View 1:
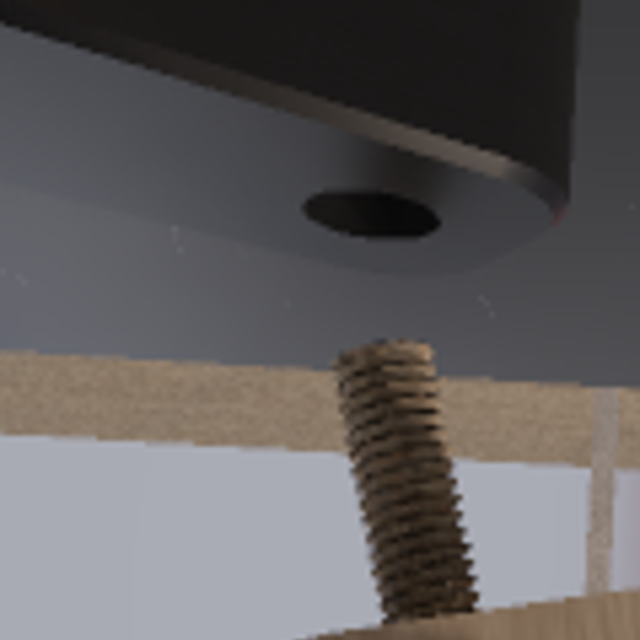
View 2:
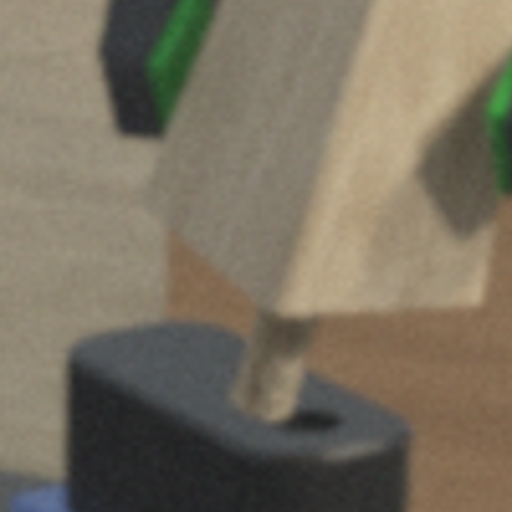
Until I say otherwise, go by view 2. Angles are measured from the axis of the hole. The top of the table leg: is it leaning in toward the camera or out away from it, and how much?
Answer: In toward the camera, 6 degrees
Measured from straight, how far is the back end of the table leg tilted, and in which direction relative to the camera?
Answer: 6°, toward the camera
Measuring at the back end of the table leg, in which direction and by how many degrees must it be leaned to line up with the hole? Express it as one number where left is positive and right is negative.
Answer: +14°
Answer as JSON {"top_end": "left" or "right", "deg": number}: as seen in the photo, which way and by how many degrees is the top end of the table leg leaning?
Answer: {"top_end": "right", "deg": 14}
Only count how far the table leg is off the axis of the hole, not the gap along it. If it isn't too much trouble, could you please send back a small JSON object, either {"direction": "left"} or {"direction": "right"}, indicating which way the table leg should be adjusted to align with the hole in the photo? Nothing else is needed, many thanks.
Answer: {"direction": "right"}
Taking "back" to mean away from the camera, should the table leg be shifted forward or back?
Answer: back
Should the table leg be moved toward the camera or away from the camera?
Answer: away from the camera
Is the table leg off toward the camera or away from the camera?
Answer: toward the camera
